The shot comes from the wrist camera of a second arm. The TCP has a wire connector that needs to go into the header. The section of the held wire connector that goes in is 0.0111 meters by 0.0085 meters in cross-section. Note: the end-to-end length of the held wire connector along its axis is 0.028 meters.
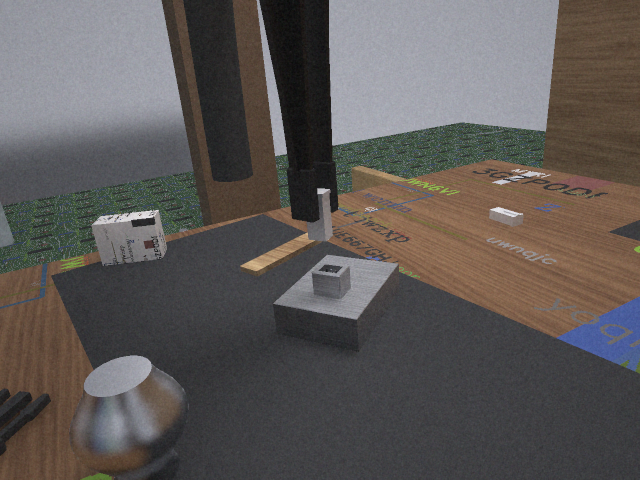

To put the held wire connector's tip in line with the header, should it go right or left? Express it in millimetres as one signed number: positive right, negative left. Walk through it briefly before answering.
Tip at (320, 238), header at (330, 268)
Gap along the axis ≈ 20.7 mm
Pushed straight in, it lands at (323, 271)
Its miss has a component of 7.3 px left
Scale that way ≈ 1.73 px/mm
Offset = 7.3 / 1.73 = 4.2 mm
Answer: 4.2
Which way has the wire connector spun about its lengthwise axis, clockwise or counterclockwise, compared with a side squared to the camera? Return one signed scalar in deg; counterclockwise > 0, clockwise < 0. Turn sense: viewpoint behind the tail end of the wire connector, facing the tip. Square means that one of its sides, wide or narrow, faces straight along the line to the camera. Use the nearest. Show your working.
Across its tip, its midline runs from (312, 237) to (329, 239)
Square to the camera, that would run from (310, 239) to (330, 237)
So it's rolled about 30° clockwise
Answer: -30
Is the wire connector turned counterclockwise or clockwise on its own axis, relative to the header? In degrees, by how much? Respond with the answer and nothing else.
1° clockwise
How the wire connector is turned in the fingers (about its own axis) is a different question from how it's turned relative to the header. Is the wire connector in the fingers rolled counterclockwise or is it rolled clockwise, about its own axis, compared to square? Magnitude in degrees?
9° counterclockwise
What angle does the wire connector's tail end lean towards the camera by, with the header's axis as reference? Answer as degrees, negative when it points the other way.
1
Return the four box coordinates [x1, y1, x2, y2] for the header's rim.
[318, 264, 343, 273]
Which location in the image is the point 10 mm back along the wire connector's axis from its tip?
(319, 221)
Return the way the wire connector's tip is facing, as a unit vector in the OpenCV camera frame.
[0.09, 0.92, 0.38]
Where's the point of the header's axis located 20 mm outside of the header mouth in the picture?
(328, 236)
